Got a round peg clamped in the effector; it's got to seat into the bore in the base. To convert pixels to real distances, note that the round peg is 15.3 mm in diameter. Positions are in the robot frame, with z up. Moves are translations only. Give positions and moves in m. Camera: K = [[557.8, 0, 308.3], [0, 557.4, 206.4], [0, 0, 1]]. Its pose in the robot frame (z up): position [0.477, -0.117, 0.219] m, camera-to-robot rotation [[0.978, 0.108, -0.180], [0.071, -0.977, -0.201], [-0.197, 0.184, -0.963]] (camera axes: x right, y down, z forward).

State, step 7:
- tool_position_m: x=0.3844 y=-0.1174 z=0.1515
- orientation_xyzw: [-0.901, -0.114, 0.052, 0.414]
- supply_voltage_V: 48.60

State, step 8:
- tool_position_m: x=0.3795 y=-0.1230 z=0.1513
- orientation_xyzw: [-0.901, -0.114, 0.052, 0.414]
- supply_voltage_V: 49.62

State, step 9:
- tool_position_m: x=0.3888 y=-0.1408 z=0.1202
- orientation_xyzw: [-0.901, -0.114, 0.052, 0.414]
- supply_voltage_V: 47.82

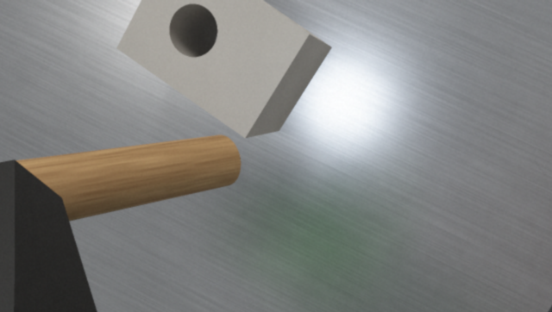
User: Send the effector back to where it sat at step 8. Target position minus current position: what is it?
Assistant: x=-0.0093 y=0.0178 z=0.0311
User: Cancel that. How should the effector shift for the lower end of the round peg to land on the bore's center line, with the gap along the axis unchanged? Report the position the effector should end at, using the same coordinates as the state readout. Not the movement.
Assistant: x=0.3704 y=-0.1027 z=0.1202
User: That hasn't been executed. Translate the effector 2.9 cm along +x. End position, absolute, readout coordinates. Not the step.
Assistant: x=0.4178 y=-0.1408 z=0.1202
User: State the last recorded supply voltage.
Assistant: 47.82 V
